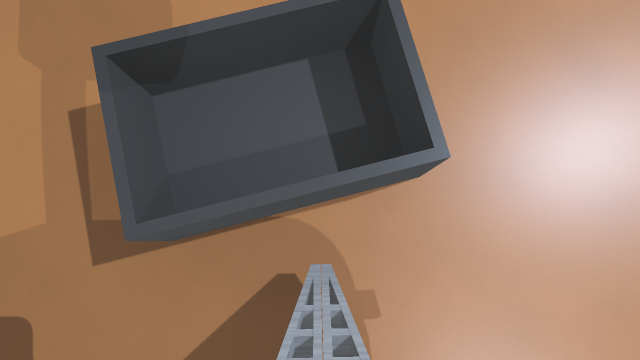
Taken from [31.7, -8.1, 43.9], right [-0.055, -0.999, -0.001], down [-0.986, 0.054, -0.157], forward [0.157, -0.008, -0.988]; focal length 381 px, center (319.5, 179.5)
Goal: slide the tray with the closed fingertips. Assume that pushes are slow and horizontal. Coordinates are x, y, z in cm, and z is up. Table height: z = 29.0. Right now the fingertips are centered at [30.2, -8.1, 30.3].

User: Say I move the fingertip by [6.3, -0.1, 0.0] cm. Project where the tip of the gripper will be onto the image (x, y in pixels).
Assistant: [315, 110]

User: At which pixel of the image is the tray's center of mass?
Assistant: [275, 123]

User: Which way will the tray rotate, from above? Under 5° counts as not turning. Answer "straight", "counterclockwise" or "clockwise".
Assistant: counterclockwise
